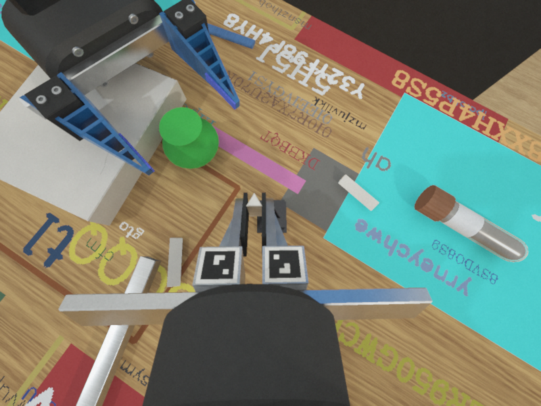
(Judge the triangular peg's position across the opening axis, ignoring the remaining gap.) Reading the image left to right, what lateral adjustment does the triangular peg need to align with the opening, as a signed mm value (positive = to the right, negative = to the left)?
+9.8 mm
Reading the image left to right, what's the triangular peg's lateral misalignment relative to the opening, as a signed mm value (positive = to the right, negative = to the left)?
-9.8 mm
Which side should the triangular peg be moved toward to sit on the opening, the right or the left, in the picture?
right
